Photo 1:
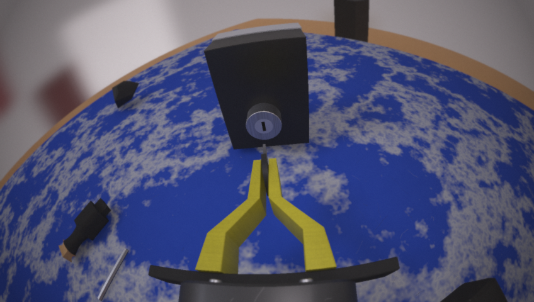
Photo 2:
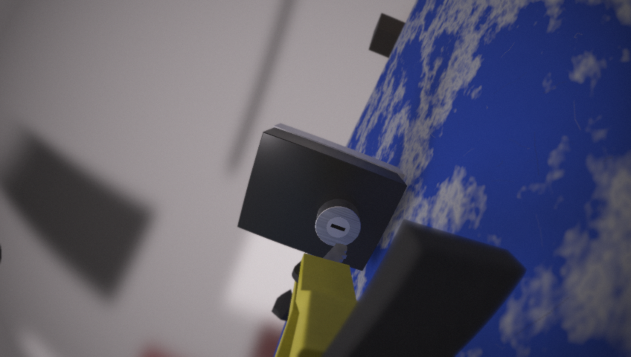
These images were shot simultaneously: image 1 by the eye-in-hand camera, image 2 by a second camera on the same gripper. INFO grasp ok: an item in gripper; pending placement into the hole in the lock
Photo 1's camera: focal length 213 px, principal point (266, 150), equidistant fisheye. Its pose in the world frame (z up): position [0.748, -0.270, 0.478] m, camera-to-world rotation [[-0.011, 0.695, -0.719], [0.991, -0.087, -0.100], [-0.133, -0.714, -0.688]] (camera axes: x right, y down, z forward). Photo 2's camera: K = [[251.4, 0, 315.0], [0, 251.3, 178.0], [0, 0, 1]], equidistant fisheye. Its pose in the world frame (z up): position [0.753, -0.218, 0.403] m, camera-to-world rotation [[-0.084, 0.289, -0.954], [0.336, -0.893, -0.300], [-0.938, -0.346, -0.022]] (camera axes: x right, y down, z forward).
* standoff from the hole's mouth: 21.9 mm
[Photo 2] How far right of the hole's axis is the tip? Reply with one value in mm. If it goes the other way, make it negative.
3.6
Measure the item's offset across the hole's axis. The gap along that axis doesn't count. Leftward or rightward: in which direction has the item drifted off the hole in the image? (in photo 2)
Rightward
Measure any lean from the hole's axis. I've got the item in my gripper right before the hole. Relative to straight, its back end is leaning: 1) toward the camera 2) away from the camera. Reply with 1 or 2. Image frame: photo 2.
1
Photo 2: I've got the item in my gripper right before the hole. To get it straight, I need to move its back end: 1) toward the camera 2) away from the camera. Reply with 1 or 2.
2
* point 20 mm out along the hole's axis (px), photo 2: (337, 244)
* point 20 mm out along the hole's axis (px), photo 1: (263, 142)
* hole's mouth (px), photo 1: (263, 126)
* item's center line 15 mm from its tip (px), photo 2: (336, 256)
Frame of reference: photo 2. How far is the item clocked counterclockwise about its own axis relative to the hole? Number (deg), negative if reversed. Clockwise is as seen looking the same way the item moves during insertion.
1
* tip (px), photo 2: (344, 246)
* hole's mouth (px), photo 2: (338, 227)
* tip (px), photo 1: (264, 147)
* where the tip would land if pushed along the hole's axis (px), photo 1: (265, 129)
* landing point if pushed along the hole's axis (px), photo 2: (343, 228)
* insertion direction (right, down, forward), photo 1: [0.01, -0.69, 0.72]
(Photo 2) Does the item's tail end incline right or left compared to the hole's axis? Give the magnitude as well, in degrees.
16° left
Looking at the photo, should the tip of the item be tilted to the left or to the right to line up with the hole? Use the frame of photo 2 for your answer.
To the left.
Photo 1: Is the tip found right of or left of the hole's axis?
right
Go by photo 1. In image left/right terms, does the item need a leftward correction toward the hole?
Yes
